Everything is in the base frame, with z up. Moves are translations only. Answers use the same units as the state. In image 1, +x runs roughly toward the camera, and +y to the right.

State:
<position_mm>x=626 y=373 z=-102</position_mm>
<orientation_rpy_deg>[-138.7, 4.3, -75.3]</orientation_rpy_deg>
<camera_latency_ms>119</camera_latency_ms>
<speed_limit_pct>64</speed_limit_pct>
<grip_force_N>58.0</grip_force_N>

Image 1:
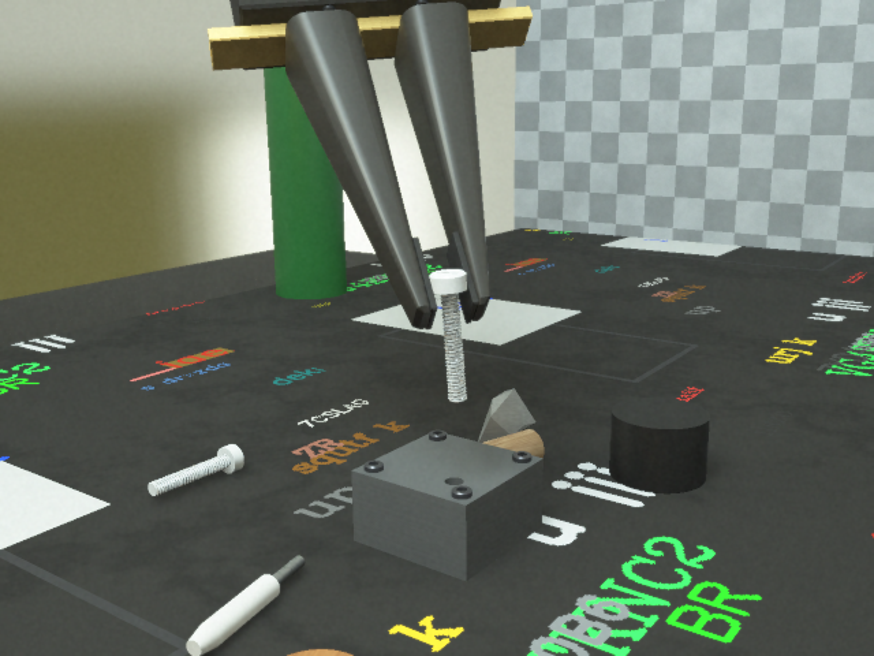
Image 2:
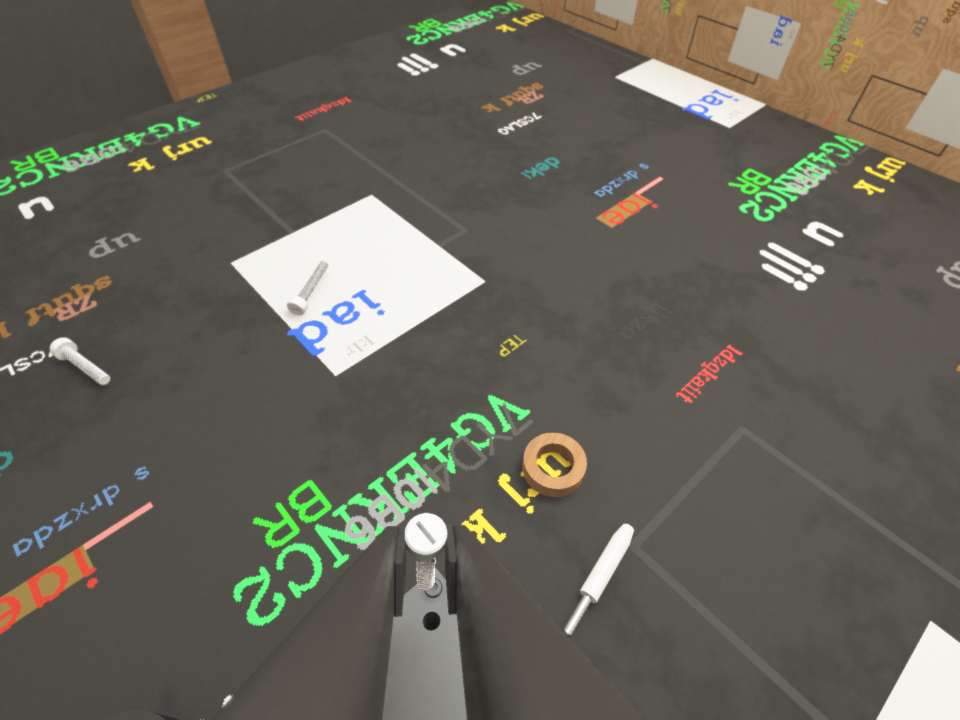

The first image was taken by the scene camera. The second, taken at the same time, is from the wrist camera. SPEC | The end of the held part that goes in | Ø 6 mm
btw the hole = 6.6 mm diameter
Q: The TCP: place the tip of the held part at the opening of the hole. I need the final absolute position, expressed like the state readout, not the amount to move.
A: x=621 y=372 z=-133

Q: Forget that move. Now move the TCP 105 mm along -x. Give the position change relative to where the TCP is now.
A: x=-105 y=0 z=0

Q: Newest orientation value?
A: [-138.7, 4.3, -75.3]
